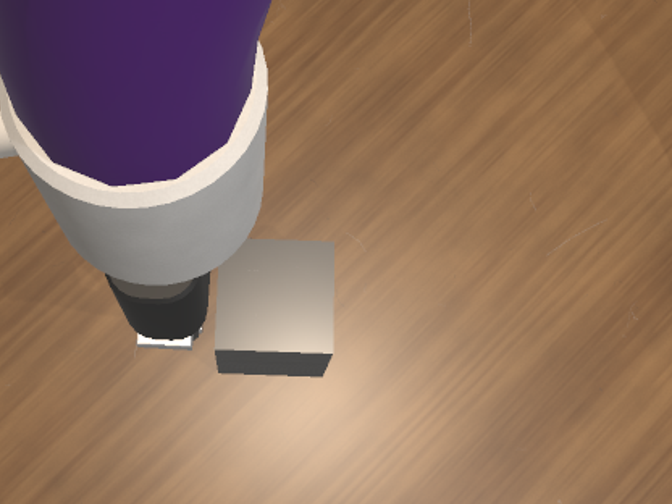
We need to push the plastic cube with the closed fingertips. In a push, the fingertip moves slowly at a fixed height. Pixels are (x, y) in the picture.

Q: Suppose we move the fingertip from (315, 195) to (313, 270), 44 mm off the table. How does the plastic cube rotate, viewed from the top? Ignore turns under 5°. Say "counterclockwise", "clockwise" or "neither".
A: clockwise
